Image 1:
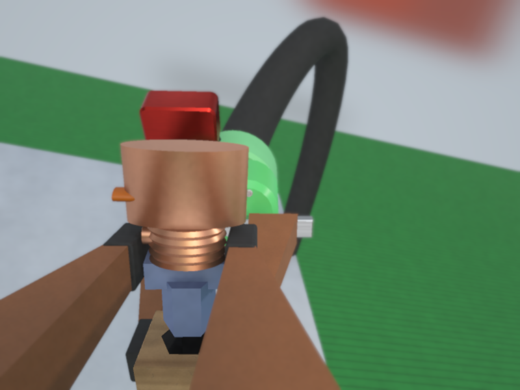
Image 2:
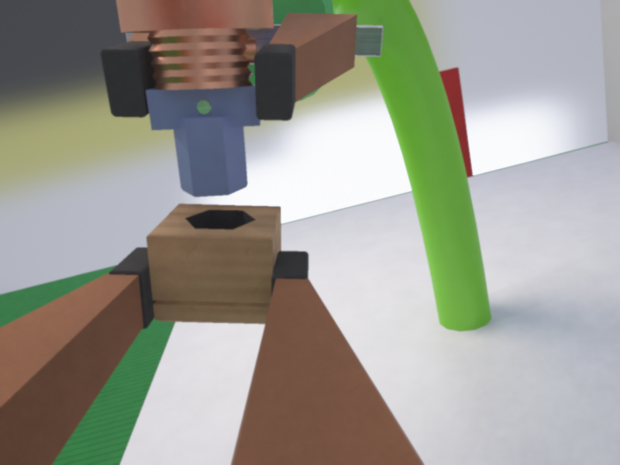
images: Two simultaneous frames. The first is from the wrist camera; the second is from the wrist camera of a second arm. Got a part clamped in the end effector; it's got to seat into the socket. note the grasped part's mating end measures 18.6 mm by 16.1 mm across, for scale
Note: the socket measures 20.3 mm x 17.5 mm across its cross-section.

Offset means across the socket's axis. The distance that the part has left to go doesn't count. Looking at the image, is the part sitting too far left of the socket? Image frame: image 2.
Yes

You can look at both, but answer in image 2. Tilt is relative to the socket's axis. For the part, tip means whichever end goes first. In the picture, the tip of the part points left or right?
right

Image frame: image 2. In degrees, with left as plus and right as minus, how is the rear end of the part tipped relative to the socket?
+2.9°

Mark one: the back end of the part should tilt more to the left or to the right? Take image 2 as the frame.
right

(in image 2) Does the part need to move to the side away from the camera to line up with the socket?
No

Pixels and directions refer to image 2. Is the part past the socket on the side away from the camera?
Yes

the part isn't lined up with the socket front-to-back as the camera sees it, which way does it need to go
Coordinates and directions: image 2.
forward, toward the camera
